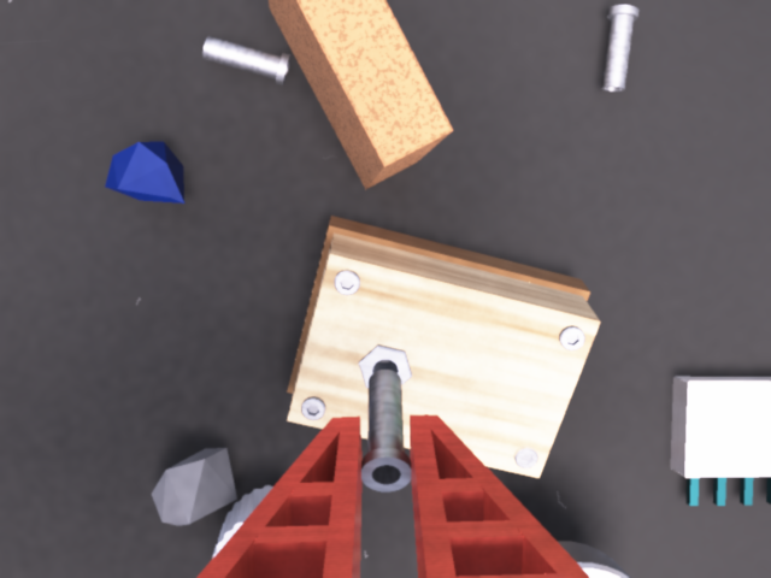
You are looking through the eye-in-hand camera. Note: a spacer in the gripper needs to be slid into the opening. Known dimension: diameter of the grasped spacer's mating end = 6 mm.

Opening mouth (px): (385, 371)
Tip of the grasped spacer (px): (385, 382)
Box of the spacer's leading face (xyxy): [368, 369, 401, 394]
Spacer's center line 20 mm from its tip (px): (386, 467)
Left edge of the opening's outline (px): (372, 371)
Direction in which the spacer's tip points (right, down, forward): [-0.01, -0.58, 0.81]

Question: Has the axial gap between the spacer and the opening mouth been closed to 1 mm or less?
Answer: No
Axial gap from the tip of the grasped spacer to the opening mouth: 46 mm
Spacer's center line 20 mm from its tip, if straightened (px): (386, 441)
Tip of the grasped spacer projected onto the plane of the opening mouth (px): (382, 291)

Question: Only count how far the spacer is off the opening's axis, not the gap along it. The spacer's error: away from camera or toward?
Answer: Toward the camera.

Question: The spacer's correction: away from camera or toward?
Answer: Away from the camera.

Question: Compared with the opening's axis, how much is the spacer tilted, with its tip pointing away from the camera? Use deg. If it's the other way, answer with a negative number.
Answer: -15

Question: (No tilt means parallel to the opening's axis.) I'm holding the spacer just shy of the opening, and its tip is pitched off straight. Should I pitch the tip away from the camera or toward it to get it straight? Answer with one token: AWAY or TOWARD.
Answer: AWAY
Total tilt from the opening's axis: 15°
